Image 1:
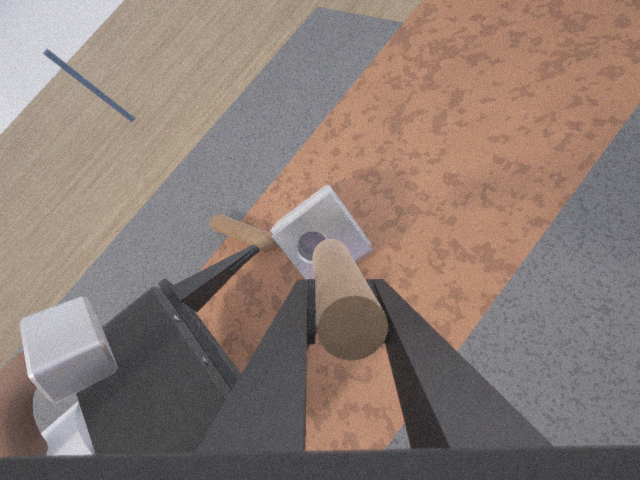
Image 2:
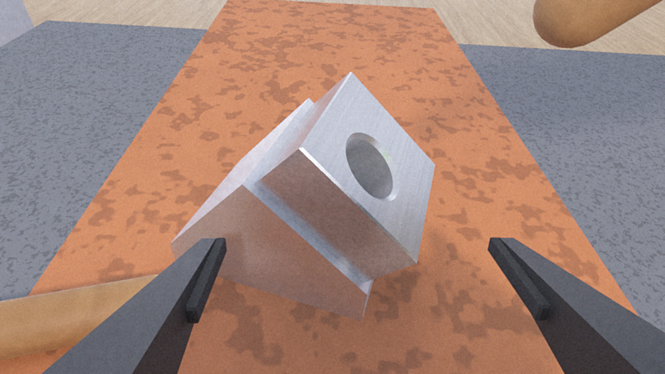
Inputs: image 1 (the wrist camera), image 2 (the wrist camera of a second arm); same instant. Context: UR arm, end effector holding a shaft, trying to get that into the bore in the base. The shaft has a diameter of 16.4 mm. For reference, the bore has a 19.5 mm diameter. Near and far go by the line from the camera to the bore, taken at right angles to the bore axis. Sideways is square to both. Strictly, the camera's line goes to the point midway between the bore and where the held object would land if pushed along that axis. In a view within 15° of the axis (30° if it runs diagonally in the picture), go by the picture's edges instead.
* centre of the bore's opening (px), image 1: [312, 246]
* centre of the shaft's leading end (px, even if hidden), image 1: [329, 252]
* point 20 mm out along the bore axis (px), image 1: [312, 254]
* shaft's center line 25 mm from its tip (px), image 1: [334, 268]
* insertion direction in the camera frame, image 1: [-0.03, -0.20, 0.98]
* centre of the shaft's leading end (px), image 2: [538, 32]
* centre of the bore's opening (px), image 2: [373, 166]
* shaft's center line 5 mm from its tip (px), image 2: [560, 17]
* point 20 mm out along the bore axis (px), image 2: [430, 130]
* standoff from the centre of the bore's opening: 49.7 mm
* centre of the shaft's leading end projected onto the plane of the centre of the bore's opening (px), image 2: [377, 140]
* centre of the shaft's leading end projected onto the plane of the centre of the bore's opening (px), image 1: [325, 234]
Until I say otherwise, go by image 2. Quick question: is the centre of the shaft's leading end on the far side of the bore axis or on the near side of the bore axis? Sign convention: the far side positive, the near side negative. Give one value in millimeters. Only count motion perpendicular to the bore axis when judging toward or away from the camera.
9.8
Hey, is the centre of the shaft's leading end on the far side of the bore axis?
yes
